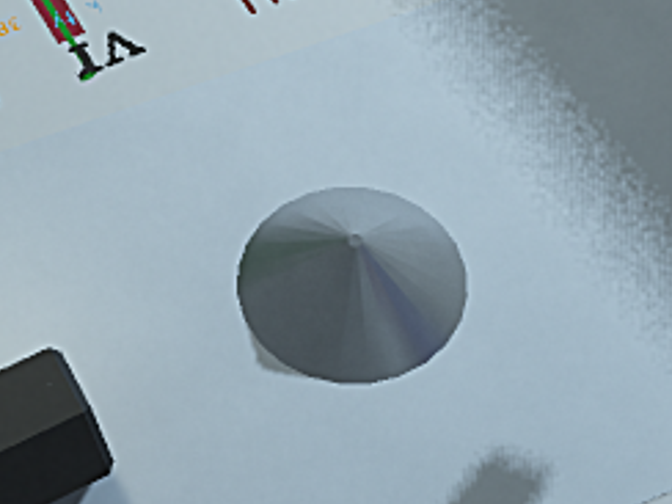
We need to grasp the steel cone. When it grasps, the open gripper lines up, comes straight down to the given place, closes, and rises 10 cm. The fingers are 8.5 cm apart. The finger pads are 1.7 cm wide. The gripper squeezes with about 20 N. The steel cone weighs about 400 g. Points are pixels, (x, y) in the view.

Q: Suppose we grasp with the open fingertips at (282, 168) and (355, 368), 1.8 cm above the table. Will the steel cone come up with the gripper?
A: No.
